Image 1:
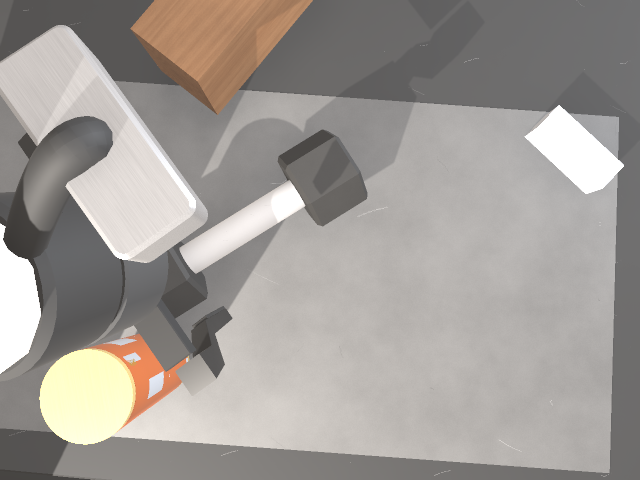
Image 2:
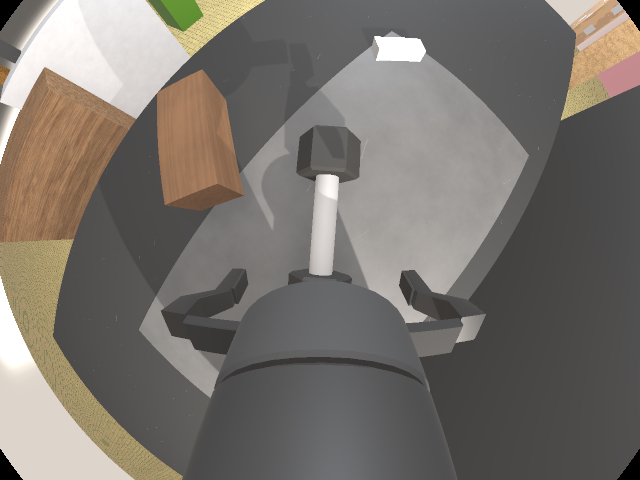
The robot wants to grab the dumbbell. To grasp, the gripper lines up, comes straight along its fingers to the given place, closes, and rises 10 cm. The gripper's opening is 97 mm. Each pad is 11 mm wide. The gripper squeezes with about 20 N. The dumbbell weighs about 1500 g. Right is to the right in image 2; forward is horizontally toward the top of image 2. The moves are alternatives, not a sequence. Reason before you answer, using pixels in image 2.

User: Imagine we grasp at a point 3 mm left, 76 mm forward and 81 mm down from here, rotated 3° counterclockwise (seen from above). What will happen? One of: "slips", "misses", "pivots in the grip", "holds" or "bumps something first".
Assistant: Open fingertips: (270, 185) and (370, 180)
Their height above the table: 47 mm
Way in: clear.
Between the pads: nothing. They close 2 mm to the side of it.
Answer: misses

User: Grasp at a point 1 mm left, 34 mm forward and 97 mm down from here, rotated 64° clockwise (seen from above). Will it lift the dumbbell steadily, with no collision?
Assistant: Open fingertips: (303, 184) and (343, 269)
Their height above the table: 31 mm
Way in: a finger hits the dumbbell at (331, 283).
Answer: No.
